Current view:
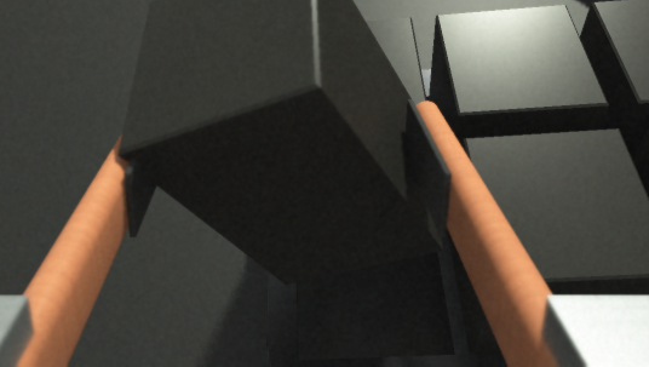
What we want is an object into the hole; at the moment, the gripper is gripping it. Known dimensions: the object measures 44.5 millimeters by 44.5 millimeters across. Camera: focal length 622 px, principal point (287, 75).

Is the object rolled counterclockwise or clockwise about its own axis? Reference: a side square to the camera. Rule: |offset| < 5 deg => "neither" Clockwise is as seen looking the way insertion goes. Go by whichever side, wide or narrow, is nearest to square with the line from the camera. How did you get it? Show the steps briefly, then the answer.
Across its bottom, its midline runs from (288, 212) to (428, 176)
Square to the camera, that would run from (298, 245) to (412, 145)
So it's rolled about 31° clockwise
Final answer: clockwise

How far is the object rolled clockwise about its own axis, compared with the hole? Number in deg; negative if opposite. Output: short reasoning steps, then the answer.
Across its bottom, its midline runs from (288, 212) to (428, 176)
Matched to the hole, that would run from (288, 212) to (428, 176)
So it's rolled about 0°
Final answer: 0

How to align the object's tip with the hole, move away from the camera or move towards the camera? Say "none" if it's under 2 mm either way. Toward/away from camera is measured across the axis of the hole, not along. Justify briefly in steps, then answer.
Bottom at (355, 195), hole at (368, 281)
Gap along the axis ≈ 46.9 mm
Pushed straight in, it lands at (360, 264)
Its miss has a component of 16.7 px away from the camera
Scale that way ≈ 2.85 px/mm
Offset = 16.7 / 2.85 = 5.9 mm
Final answer: towards

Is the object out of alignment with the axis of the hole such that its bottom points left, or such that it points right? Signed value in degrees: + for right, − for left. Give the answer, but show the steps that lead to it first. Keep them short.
Bottom at (355, 195)
50 mm back along its center line: (271, 97)
If it were straight, that would be at (348, 82)
The difference has a component of 78.2 px left
At about 4.36 px/mm, that's 78.2 / 4.36 = 17.9 mm
Its back end leans asin(17.9 / 50) = 21° that way, so its bottom points right
Final answer: 21
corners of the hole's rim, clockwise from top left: (296, 219), (431, 212), (454, 354), (297, 360)
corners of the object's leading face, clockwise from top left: (288, 152), (417, 113), (441, 249), (289, 282)
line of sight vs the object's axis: 36 deg
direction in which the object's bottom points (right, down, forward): [0.46, 0.58, 0.67]
